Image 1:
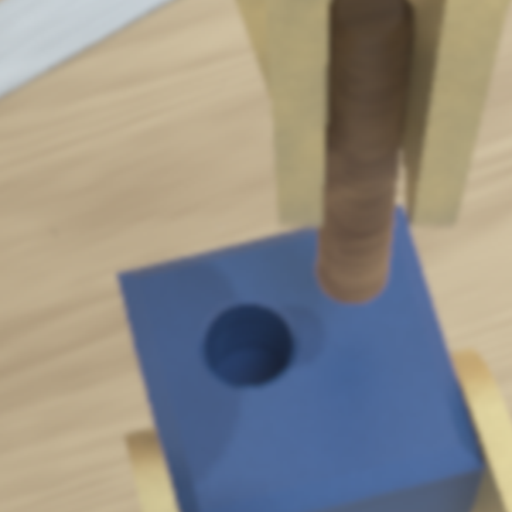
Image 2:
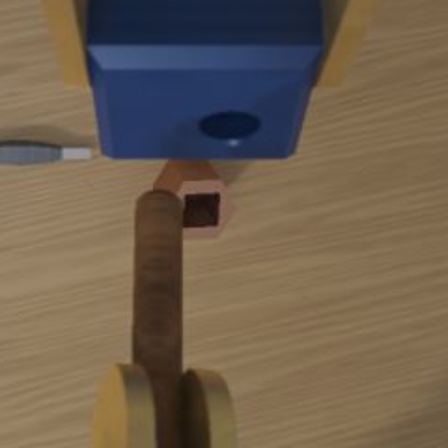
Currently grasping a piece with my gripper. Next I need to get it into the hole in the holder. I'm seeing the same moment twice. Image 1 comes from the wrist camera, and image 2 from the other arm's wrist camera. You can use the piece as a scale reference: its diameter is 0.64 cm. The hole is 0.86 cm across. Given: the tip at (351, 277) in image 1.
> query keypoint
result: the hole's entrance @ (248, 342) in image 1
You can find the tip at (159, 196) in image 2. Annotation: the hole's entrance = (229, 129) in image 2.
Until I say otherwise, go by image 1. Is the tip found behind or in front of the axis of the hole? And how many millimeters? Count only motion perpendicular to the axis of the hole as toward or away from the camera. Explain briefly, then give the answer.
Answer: Image 1: tip at (351, 277), hole at (248, 342)
Image 2: tip at (159, 196), hole at (229, 129)
Let g be the gap along the axis, d the offset away from image 1's camera, and s the offset to the right in image 1
s ≈ 9.6 mm
In image 1 it looks 5.2 mm out along the axis: 0.4 g + 0.92 d - 0.07 s = 5.2
In image 2 it looks 8.6 mm out along the axis: 0.88 g + 0.46 d - 0.16 s = 8.6
Solving: g = 10.6 mm, d = 1.8 mm
Answer: behind, 1.8 mm
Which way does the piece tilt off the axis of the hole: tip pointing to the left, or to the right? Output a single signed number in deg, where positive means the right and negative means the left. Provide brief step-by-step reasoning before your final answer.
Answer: Tip at (351, 277)
30 mm back along its center line: (364, 92)
If it were straight, that would be at (362, 101)
The difference has a component of 1.6 px to the right
At about 13.53 px/mm, that's 1.6 / 13.53 = 0.1 mm
Its back end leans asin(0.1 / 30) = 0° that way
Answer: 0
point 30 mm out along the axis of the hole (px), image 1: (237, 192)
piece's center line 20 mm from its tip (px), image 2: (157, 341)
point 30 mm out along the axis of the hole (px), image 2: (235, 337)
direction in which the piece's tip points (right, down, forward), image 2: [0.01, -0.93, 0.36]
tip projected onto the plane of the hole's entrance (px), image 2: (159, 126)
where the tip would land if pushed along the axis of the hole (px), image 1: (348, 325)
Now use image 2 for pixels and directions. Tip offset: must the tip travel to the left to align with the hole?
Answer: no
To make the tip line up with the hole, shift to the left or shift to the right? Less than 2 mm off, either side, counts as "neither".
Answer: right
